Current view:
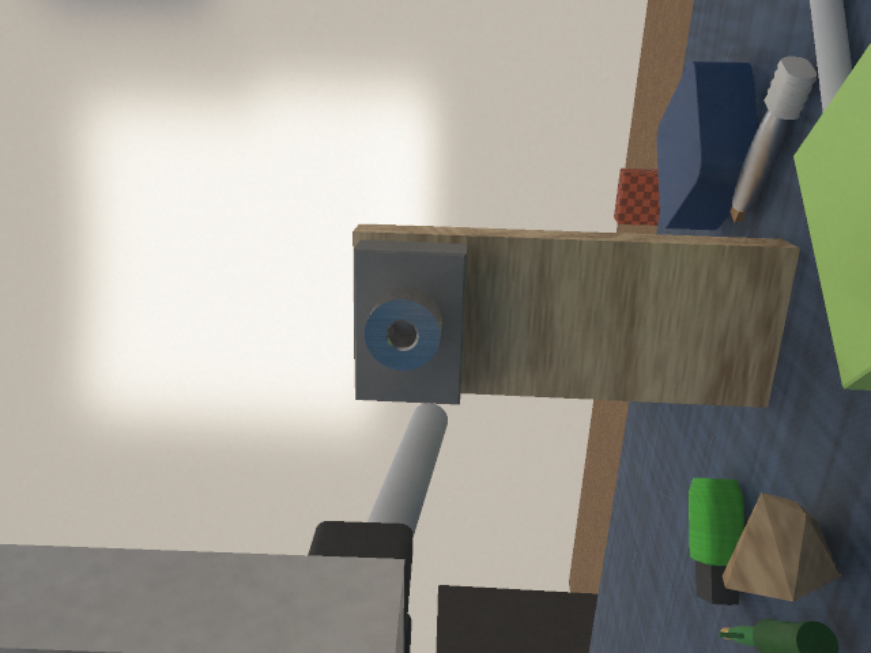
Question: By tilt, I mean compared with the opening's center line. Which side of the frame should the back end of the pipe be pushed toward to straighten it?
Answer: Right

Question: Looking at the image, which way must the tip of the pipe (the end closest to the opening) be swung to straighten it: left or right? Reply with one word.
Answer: left

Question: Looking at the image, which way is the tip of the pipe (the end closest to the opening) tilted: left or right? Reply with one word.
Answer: right

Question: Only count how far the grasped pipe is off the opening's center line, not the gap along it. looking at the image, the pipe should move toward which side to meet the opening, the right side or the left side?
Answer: the left side
